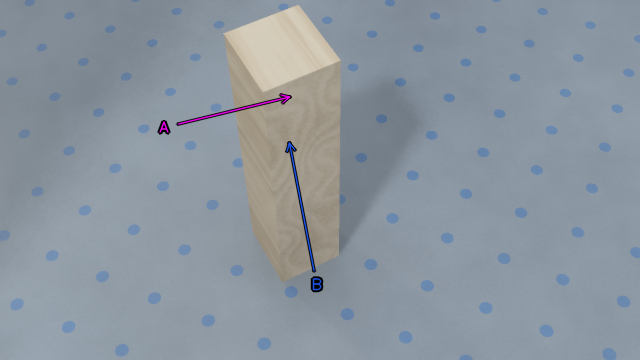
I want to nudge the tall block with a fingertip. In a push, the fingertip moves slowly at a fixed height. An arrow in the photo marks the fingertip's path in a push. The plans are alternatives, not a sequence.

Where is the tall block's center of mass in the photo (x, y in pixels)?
[289, 160]

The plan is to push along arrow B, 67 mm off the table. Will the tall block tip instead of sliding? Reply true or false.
true

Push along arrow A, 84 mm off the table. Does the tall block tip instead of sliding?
Yes.
